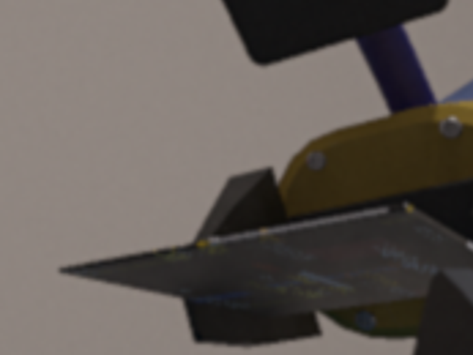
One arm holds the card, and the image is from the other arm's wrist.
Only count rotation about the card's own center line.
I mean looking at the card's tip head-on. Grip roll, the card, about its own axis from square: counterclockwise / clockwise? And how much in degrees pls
clockwise, 1 deg
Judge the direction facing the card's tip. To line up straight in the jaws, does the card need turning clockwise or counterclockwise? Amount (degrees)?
counterclockwise, 1 deg
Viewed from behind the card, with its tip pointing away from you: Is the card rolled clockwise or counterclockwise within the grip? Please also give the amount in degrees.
counterclockwise, 1 deg
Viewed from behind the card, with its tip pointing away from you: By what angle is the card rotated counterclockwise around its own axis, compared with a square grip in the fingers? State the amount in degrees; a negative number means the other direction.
1
